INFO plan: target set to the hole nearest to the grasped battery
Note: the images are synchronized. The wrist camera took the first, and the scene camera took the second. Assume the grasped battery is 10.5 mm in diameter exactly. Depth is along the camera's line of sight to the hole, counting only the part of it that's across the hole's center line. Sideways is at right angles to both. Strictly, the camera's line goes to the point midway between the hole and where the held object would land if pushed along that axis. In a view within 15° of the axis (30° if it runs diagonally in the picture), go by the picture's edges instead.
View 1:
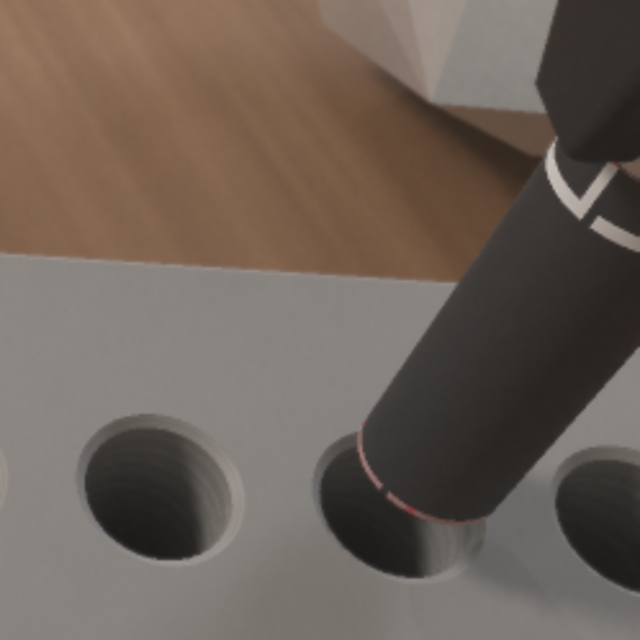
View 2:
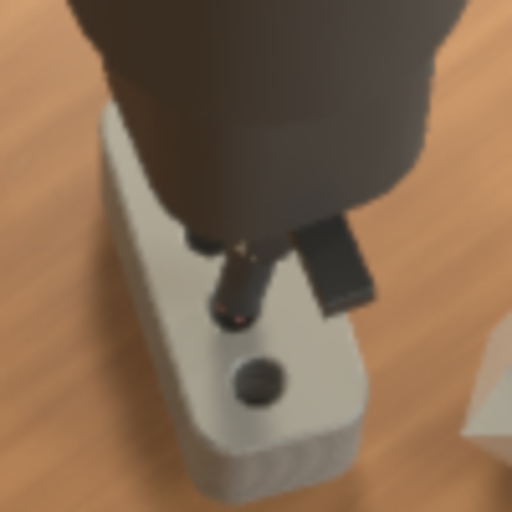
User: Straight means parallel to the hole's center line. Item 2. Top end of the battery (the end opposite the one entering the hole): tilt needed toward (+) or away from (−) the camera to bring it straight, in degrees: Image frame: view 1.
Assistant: 6.0°
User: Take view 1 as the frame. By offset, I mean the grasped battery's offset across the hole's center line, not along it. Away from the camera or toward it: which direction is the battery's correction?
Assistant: Toward the camera.
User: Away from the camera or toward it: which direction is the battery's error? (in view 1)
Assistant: Away from the camera.
